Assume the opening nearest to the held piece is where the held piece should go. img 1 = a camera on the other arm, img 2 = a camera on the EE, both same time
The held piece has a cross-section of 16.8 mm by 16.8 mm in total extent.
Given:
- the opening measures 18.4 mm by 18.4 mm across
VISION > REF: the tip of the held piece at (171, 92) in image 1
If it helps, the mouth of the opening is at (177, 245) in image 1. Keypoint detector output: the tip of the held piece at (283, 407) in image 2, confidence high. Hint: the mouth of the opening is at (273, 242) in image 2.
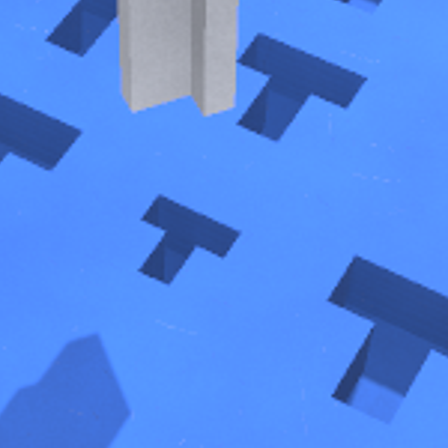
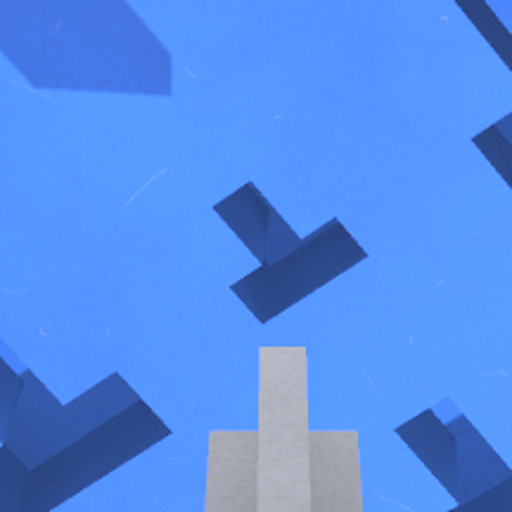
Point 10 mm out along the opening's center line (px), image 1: (179, 213)
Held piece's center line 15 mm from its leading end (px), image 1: (170, 29)
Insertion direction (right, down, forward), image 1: [-0.01, 0.65, 0.76]
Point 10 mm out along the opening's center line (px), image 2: (268, 280)
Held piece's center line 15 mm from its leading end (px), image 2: (283, 488)
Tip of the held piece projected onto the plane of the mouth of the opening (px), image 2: (301, 235)
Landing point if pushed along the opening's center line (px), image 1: (163, 232)
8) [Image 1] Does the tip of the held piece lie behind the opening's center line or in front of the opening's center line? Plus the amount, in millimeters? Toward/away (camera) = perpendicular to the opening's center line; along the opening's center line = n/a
Behind, 2.9 mm
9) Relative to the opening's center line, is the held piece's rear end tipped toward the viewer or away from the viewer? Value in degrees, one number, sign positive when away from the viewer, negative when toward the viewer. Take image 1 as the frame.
3
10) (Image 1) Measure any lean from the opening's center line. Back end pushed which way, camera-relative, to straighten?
Toward the camera.
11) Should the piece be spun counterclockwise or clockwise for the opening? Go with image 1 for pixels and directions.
Counterclockwise
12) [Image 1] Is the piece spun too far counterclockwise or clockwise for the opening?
Clockwise
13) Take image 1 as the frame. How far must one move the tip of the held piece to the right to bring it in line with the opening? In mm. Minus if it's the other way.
2.7
